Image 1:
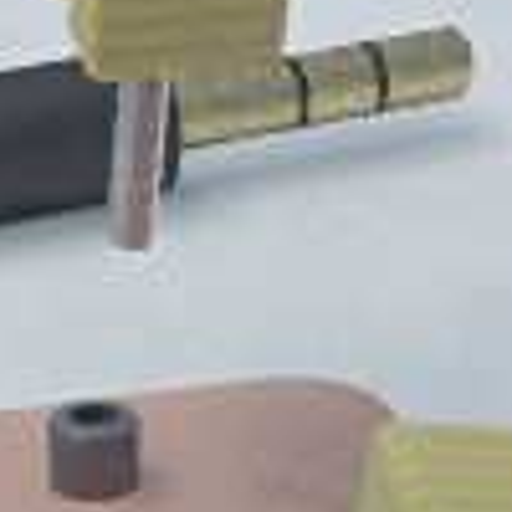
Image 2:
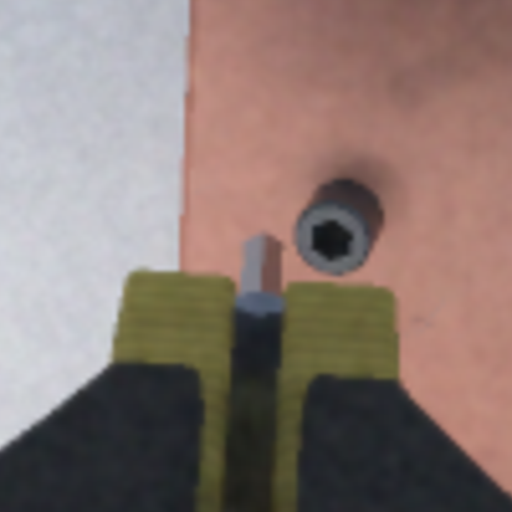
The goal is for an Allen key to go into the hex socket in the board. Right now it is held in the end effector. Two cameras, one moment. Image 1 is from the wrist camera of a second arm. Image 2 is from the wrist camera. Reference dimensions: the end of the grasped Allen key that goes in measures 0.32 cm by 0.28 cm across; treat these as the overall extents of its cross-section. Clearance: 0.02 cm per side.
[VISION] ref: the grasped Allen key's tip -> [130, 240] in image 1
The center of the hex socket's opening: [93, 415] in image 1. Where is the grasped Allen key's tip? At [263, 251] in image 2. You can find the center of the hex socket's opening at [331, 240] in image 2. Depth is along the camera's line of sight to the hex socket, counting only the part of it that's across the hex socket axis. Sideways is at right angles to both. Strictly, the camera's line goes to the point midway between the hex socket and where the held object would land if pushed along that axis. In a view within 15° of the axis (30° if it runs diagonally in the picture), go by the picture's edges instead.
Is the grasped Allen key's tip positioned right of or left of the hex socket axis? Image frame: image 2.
left
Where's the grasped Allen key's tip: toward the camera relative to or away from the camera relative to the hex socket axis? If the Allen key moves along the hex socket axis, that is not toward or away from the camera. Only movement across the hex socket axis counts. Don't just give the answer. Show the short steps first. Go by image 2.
Image 2: leading end at [263, 251], hex socket at [331, 240]
Image 1: leading end at [130, 240], hex socket at [93, 415]
Let g be the gap along the axis, d the offset away from image 2's camera, and s the offset to the right in image 2
s ≈ -3.9 mm
In image 2 it looks 3.1 mm out along the axis: 0.44 g + 0.9 d + 0.02 s = 3.1
In image 1 it looks 11.2 mm out along the axis: 0.9 g + 0.07 d - 0.42 s = 11.2
Solving: g = 10.8 mm, d = -1.7 mm
=> toward
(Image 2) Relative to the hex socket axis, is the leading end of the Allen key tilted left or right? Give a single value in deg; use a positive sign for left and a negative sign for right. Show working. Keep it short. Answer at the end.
Leading end at [263, 251]
30 mm back along its center line: [249, 454]
If it were straight, that would be at [140, 447]
The difference has a component of 97.5 px right
At about 16.74 px/mm, that's 97.5 / 16.74 = 5.8 mm
Its back end leans asin(5.8 / 30) = 11° that way, so its leading end points left
=> 11
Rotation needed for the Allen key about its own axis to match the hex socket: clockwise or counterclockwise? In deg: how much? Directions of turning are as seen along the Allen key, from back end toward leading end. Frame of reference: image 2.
Can't tell exactly from this view: somewhere between 11° clockwise and 17° counterclockwise. A closer look or another angle would help.
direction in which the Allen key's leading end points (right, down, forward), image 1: [0.02, 0.74, 0.68]
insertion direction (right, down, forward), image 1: [0.06, 0.86, 0.50]
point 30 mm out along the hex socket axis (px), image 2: [229, 421]
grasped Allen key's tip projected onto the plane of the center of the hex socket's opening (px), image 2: [298, 195]
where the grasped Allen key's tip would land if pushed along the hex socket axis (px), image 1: [130, 391]
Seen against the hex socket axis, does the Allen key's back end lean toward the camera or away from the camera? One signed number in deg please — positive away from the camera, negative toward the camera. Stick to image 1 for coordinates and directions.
-12
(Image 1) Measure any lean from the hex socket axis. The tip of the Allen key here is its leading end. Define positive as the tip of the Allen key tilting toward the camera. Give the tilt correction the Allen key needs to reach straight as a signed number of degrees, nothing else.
12
